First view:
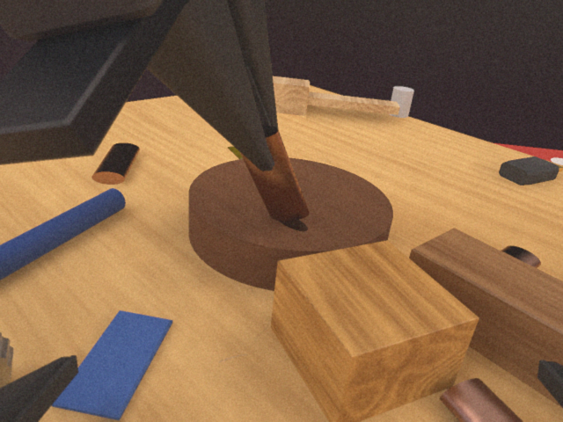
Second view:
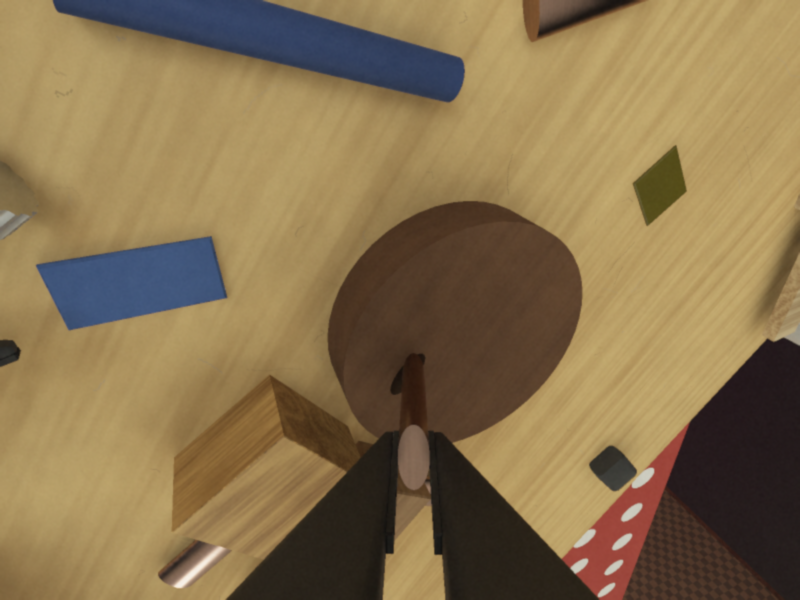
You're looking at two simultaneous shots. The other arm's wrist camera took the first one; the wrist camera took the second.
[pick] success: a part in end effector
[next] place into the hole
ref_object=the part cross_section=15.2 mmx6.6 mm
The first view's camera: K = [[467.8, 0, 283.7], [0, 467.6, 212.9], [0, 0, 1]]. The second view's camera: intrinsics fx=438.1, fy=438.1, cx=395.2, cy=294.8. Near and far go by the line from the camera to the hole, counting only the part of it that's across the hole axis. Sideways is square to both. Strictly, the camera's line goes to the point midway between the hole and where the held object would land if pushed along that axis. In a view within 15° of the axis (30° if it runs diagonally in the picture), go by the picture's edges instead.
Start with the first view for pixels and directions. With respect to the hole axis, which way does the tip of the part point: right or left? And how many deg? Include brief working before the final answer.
Tip at (289, 214)
20 mm back along its center line: (273, 176)
If it were straight, that would be at (295, 163)
The difference has a component of 19.8 px left
At about 2.92 px/mm, that's 19.8 / 2.92 = 6.8 mm
Its tail end leans asin(6.8 / 20) = 20° that way, so its tip points right
=> Right, 20 deg
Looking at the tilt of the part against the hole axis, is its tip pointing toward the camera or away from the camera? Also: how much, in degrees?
Away, 23 deg
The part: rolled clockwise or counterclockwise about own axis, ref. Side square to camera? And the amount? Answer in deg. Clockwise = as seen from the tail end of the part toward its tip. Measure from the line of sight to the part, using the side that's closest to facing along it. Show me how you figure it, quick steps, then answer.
Across its tip, its midline runs from (270, 215) to (308, 213)
Square to the camera, that would run from (270, 222) to (307, 206)
So it's rolled about 27° clockwise
=> Clockwise, 27 deg
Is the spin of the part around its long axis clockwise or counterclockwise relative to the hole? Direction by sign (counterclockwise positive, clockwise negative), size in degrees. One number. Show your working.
Across its tip, its midline runs from (270, 215) to (308, 213)
Matched to the hole, that would run from (275, 206) to (303, 222)
So it's rolled about 34° counterclockwise
=> 34
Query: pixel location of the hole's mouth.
(290, 221)
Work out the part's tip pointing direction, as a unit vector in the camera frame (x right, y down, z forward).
[0.28, 0.63, 0.72]
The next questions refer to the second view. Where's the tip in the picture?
(413, 377)
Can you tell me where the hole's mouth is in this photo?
(407, 374)
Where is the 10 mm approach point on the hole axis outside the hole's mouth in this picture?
(421, 396)
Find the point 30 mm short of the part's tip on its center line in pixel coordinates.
(413, 433)
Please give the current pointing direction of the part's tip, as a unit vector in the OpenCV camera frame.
[0.04, -0.24, 0.97]
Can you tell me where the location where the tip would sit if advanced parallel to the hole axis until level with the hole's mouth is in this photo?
(409, 371)
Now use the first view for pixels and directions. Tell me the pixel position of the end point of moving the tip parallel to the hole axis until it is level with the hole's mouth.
(288, 220)
